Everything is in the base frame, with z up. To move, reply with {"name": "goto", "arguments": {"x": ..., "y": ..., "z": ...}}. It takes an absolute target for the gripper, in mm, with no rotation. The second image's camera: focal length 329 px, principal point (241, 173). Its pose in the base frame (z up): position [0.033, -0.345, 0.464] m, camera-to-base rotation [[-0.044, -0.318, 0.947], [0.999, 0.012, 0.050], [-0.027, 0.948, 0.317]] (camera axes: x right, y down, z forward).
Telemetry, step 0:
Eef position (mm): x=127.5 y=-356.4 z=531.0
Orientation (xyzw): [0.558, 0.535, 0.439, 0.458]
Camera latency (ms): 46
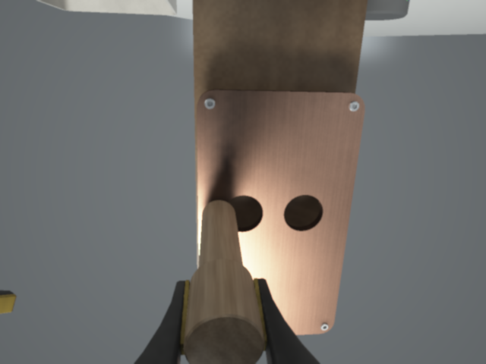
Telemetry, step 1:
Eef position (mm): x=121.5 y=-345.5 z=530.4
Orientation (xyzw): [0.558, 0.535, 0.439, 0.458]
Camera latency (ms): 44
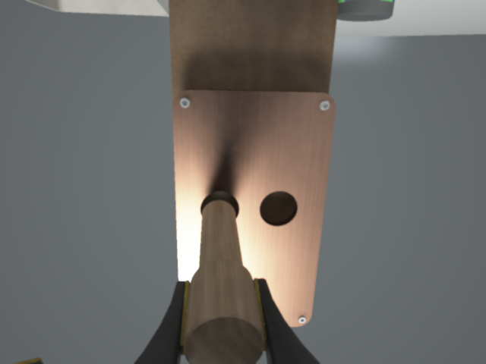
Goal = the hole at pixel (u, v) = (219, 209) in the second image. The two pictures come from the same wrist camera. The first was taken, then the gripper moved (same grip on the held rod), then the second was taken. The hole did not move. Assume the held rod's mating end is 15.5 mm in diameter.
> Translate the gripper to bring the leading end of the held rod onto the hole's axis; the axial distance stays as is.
{"name": "goto", "arguments": {"x": 121.5, "y": -344.7, "z": 530.9}}
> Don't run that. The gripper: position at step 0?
x=127.5 y=-356.4 z=531.0
